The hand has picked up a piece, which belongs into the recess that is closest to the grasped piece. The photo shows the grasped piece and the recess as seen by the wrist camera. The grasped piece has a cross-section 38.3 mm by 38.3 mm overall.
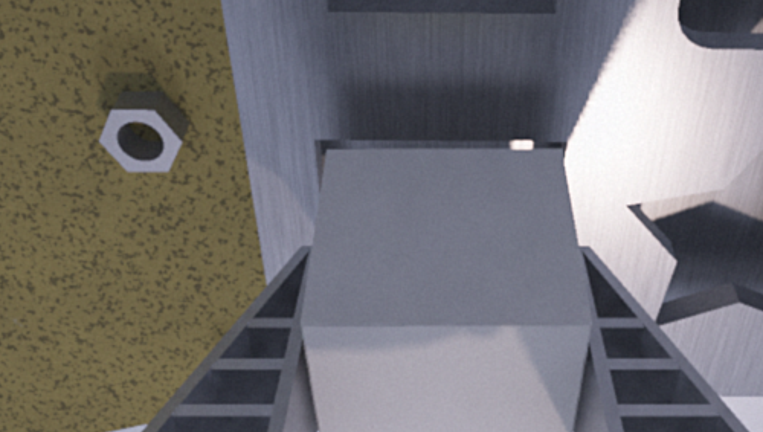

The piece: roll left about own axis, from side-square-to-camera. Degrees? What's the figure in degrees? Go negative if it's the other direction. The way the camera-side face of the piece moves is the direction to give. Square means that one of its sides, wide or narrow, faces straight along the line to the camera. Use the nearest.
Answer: 0

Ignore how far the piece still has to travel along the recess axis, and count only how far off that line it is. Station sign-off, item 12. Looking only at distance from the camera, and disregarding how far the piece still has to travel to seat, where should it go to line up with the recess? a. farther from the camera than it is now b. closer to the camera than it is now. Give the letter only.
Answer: a

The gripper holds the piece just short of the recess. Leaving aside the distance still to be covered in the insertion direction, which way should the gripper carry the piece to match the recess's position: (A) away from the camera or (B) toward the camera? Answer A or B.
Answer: A

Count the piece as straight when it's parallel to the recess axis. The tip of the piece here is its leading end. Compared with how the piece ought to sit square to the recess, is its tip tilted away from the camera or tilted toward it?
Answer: Toward it

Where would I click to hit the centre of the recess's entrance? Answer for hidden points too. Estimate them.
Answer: (440, 240)

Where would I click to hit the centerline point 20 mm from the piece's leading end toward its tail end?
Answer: (445, 318)

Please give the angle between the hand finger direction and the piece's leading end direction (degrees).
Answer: 4

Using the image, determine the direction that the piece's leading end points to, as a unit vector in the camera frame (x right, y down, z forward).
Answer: [-0.01, -0.70, 0.72]

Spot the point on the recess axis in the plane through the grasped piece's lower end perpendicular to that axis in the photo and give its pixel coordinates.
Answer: (439, 274)

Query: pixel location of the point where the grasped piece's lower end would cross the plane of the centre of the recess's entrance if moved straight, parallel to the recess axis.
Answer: (444, 202)
